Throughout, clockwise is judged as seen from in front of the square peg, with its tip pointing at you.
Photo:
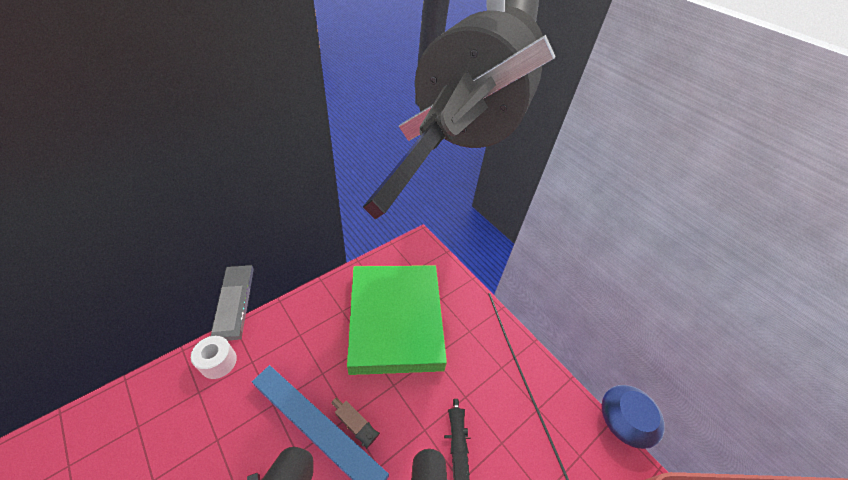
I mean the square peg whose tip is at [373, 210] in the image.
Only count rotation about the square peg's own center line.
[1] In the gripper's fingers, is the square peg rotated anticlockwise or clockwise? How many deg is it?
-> Anticlockwise, 9°
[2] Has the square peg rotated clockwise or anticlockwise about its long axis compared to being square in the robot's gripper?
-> Anticlockwise
